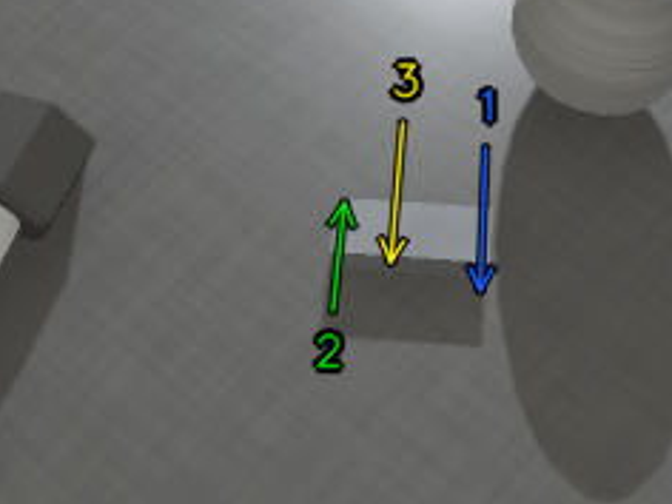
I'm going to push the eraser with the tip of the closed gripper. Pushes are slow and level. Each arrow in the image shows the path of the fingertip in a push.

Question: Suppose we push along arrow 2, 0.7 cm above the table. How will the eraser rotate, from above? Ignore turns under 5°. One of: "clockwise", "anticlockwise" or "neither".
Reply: clockwise
